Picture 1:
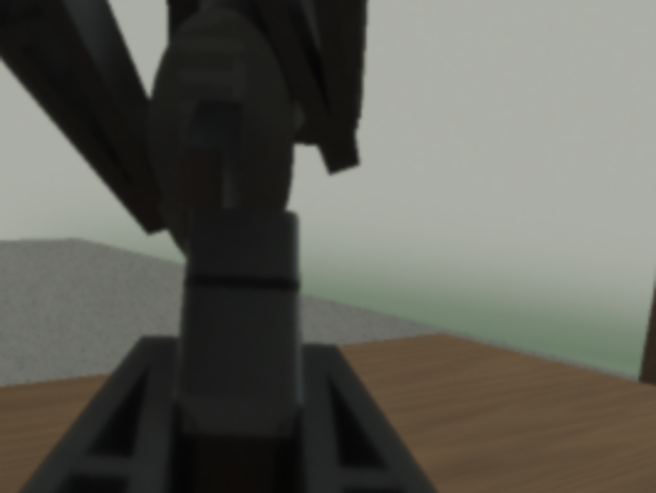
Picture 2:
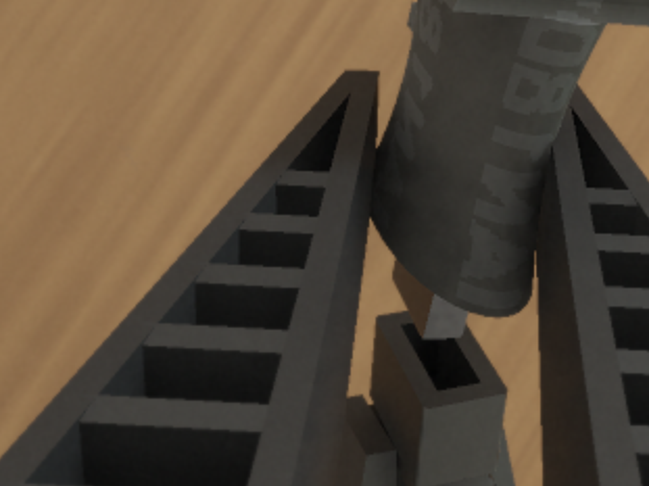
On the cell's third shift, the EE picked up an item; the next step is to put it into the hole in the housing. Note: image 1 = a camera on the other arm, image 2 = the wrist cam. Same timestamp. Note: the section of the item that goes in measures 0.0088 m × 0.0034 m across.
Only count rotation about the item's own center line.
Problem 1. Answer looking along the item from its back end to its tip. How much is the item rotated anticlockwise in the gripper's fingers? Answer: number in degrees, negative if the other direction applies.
21

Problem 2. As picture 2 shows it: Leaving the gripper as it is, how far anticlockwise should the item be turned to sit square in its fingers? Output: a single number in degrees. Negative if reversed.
-21

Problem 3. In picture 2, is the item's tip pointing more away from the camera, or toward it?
away

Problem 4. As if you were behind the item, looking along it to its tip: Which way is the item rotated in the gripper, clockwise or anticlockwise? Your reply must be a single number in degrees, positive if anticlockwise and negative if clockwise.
21

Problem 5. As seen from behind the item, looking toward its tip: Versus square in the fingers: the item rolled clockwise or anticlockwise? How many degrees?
anticlockwise, 21°
